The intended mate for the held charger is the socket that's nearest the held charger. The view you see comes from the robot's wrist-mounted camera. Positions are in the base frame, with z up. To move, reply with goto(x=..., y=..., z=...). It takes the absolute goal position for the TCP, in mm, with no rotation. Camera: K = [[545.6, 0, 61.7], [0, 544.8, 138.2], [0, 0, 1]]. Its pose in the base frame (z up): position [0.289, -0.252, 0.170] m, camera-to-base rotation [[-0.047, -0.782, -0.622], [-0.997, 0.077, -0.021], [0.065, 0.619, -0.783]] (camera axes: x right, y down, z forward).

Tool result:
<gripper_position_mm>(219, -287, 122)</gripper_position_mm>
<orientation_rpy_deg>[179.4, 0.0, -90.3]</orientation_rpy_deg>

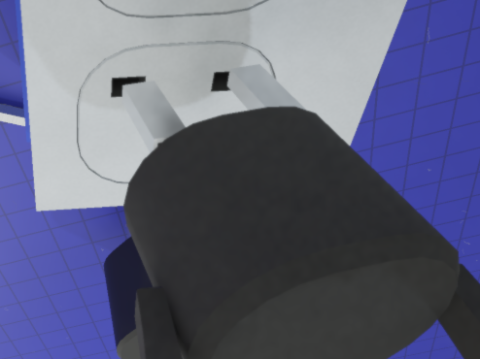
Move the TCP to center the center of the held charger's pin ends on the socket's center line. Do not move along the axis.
goto(x=213, y=-287, z=122)
